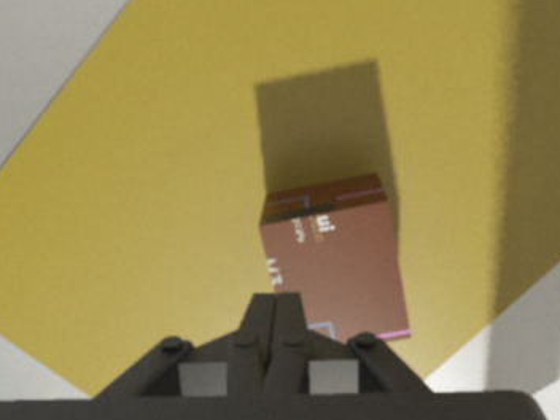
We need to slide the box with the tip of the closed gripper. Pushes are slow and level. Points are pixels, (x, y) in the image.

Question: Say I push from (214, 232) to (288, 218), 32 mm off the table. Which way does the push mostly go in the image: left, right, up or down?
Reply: right

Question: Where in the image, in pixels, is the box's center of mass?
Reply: (335, 263)

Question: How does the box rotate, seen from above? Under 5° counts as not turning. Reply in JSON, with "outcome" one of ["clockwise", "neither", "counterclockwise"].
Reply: {"outcome": "clockwise"}
